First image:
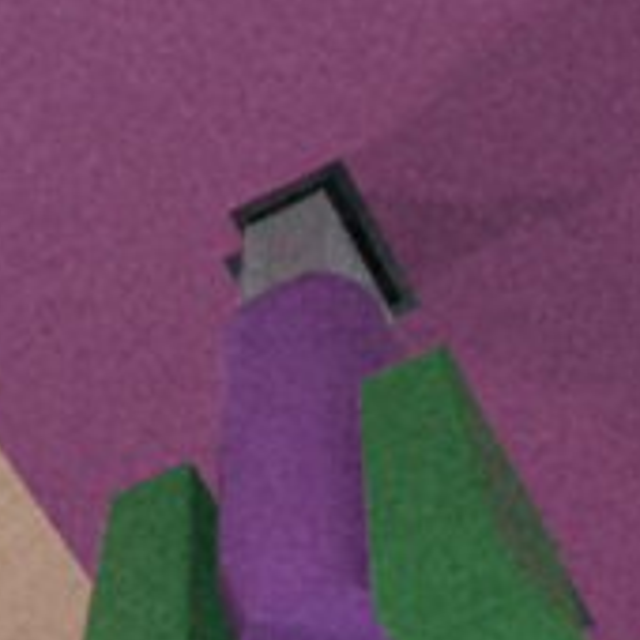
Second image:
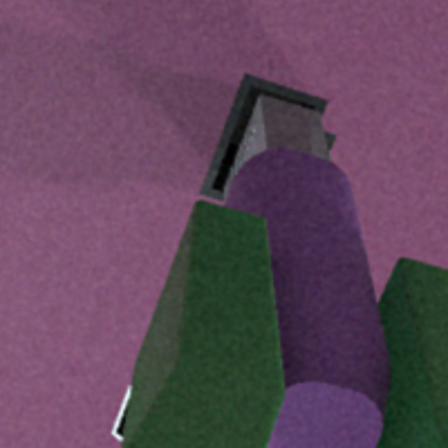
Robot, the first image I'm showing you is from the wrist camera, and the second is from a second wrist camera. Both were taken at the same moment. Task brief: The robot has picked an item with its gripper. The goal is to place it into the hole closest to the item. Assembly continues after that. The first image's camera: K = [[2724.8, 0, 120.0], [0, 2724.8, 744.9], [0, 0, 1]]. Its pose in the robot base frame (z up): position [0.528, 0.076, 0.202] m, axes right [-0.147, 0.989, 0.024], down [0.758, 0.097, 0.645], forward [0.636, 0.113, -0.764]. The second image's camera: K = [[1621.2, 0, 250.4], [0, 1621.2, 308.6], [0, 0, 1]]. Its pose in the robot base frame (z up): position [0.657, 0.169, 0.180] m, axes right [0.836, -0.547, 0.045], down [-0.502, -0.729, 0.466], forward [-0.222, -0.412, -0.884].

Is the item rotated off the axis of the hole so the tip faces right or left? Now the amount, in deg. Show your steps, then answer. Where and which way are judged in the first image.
Tip at (318,270)
30 mm back along its center line: (327,482)
If it were straight, that would be at (354,500)
The difference has a component of 23.2 px left
At about 15.08 px/mm, that's 23.2 / 15.08 = 1.5 mm
Its tail end leans asin(1.5 / 30) = 3° that way, so its tip points right
Final answer: right, 3°

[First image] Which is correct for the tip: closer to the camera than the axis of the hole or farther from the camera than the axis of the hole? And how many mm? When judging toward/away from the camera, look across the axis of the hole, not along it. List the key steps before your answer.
The first image: tip at (318,270), hole at (325,259)
The second image: tip at (271,150), hole at (263,147)
Let g be the gap along the axis, d the offset away from the first image's camera, and s the offset to the right in the first image
s ≈ -0.7 mm
In the first image it looks 0.7 mm out along the axis: 0.51 g + 0.86 d = 0.7
In the second image it looks 0.4 mm out along the axis: 0.38 g - 0.65 d - 0.66 s = 0.4
Solving: g = 0.6 mm, d = 0.5 mm
Final answer: farther, 0.5 mm

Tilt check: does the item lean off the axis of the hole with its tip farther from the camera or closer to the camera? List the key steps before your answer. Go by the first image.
If it were straight, the item would be seen about 31° from end-on
It's seen about 28° from end-on
Its tail end leans 31 - 28 = 3° closer to the camera, so its tip points farther from the camera
Final answer: farther

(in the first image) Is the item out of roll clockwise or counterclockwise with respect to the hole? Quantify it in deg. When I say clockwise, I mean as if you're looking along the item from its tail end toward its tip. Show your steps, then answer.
Across its tip, its midline runs from (266,295) to (371,245)
Matched to the hole, that would run from (266,294) to (371,246)
So it's rolled about 1° counterclockwise
Final answer: counterclockwise, 1°
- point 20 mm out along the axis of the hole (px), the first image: (349,405)
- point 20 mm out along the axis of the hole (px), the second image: (274,228)
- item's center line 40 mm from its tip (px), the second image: (299,366)
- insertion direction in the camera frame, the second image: [-0.05, -0.47, 0.88]
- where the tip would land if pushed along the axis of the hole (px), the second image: (270,148)
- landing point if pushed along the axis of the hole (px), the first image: (318,266)
